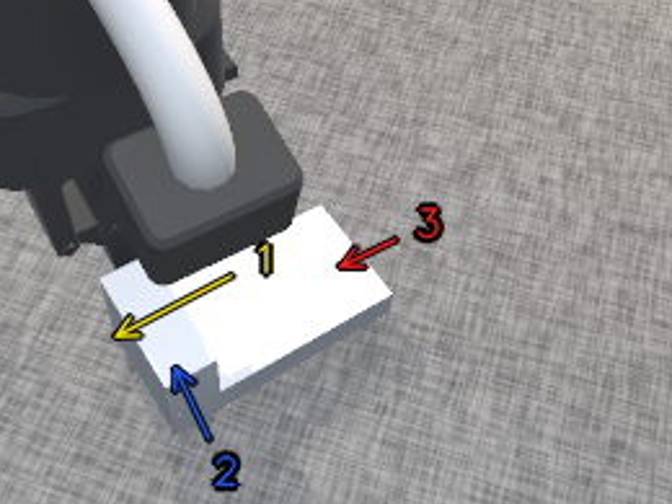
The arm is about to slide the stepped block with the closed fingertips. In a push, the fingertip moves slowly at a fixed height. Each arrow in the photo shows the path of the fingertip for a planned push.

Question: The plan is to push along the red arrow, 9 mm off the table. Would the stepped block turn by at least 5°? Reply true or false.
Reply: false

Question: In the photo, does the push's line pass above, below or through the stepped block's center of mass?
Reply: Through it

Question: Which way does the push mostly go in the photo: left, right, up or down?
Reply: left
